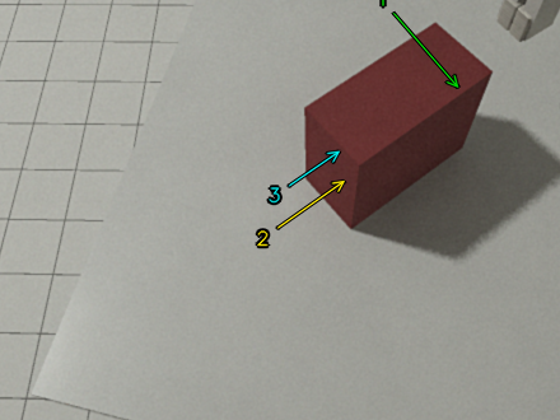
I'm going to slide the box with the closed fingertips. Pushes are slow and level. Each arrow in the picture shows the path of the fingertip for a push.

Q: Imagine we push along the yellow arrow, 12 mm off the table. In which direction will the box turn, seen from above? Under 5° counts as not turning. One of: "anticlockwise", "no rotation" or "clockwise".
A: no rotation
